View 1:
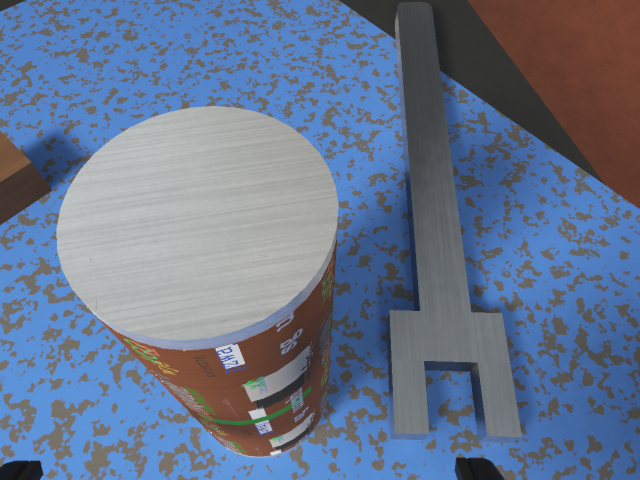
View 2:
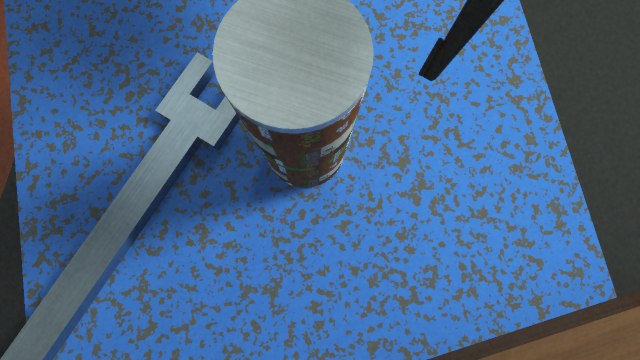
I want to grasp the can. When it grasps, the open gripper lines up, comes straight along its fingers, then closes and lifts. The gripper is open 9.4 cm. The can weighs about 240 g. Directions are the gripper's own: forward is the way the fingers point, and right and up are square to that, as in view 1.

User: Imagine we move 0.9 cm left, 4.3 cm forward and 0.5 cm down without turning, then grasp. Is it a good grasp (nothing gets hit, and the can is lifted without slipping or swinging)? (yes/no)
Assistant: yes
